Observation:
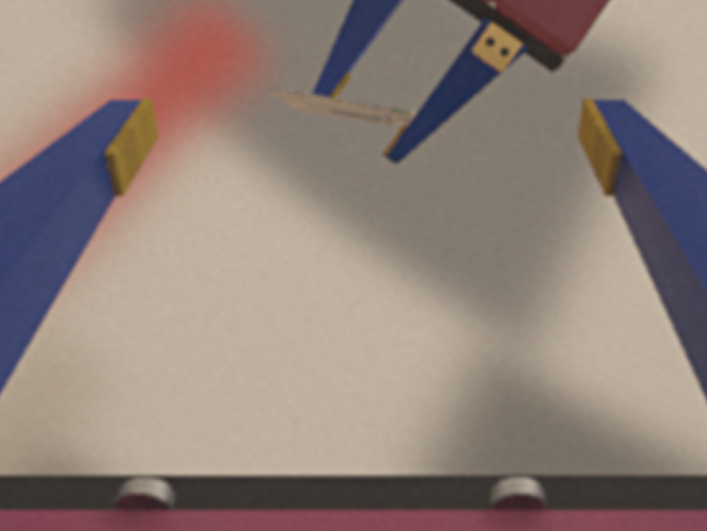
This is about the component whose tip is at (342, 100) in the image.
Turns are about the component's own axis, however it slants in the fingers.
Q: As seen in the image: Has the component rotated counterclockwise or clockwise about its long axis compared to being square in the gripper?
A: Counterclockwise
